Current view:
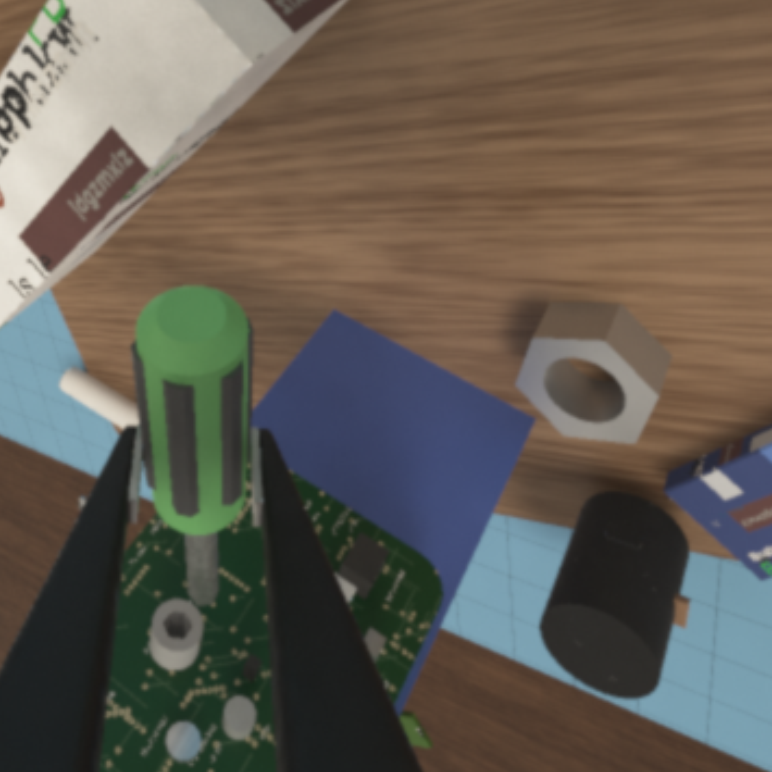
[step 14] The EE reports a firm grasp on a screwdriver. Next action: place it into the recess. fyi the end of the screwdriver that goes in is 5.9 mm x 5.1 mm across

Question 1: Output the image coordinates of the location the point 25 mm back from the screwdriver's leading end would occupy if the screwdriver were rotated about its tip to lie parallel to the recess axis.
(218, 519)
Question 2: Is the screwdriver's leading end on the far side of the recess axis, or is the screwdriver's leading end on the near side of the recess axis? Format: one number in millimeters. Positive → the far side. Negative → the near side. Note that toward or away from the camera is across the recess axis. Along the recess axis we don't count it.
-2.7
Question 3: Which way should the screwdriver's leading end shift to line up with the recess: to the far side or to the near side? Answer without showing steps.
far side
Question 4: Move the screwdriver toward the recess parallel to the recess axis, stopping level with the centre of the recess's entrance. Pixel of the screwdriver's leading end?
(193, 642)
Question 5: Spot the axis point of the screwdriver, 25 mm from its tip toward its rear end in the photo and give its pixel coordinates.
(200, 526)
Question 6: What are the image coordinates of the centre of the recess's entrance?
(177, 624)
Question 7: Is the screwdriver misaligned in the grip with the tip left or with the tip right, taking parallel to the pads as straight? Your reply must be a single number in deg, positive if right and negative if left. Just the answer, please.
2.3
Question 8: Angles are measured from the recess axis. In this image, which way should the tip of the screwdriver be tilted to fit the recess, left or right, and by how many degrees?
Left, 6.3 degrees
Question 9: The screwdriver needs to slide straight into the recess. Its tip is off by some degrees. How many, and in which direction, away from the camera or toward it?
4.4 degrees, away from the camera.
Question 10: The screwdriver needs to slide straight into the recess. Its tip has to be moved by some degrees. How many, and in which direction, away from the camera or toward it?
4.4 degrees, toward the camera.
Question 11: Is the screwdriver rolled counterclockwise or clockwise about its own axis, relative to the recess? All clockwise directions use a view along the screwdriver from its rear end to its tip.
counterclockwise
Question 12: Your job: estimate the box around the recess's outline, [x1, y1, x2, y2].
[163, 610, 191, 639]
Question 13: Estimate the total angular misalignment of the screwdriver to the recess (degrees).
7.7
